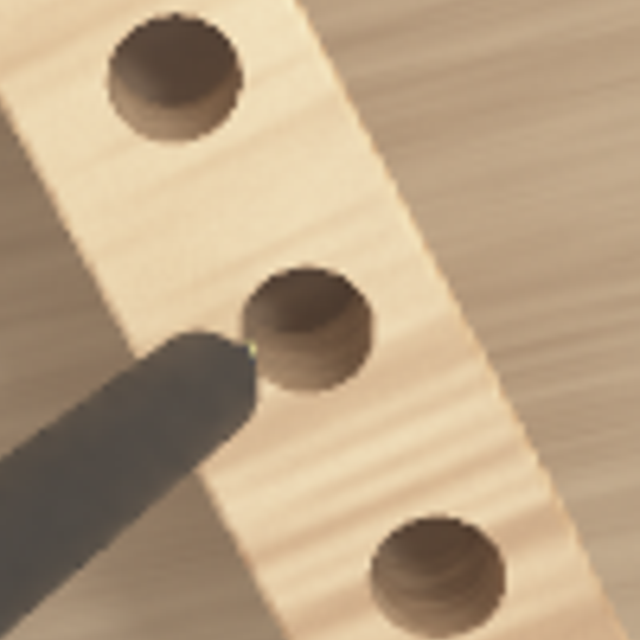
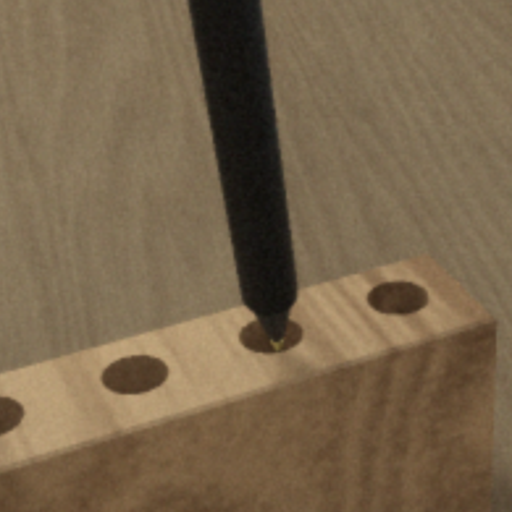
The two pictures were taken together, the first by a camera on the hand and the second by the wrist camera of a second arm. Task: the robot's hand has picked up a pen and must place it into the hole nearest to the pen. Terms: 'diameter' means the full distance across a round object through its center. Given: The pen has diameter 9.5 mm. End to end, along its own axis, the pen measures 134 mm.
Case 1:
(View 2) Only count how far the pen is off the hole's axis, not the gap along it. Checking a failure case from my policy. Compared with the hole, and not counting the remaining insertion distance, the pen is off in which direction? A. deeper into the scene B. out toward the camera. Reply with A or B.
B
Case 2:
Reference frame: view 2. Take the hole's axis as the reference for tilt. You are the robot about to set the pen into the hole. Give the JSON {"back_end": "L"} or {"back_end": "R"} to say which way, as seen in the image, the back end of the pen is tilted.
{"back_end": "L"}
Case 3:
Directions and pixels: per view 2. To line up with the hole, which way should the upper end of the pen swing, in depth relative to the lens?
Away from the lens
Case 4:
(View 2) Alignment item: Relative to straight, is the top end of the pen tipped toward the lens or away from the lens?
The top end is tipped 17° toward the lens.
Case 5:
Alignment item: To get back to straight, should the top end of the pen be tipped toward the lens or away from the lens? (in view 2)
The top end should be tipped 17° away from the lens.
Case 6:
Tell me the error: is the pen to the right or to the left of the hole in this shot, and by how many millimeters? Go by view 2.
To the right, 1 millimeter
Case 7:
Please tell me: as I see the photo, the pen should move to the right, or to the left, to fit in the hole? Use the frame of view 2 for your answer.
To the left
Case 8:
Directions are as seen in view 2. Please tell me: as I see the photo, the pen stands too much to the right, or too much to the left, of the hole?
Too much to the right
